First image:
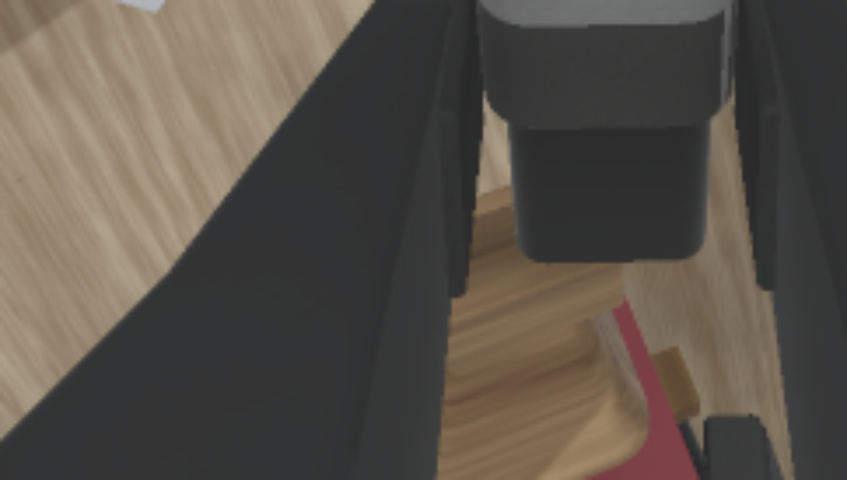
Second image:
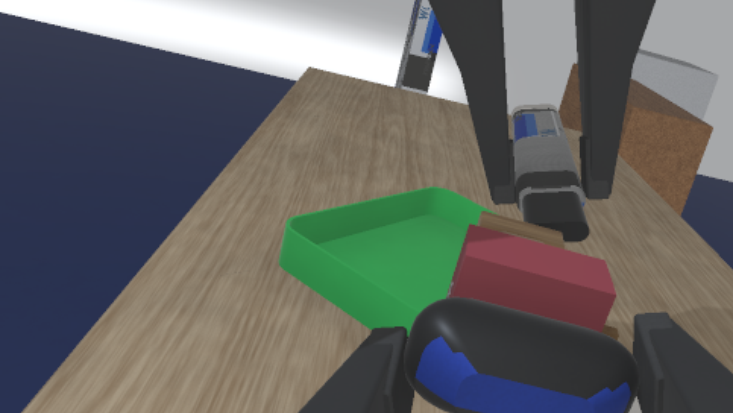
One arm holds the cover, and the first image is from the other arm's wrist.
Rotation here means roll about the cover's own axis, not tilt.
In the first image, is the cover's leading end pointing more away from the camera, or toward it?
toward
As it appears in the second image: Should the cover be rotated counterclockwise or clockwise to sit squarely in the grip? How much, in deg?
20 deg counterclockwise
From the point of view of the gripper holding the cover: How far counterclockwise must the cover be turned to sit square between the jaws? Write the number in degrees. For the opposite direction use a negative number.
+20
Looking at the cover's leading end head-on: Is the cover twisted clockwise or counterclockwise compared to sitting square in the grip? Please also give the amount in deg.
20 deg counterclockwise
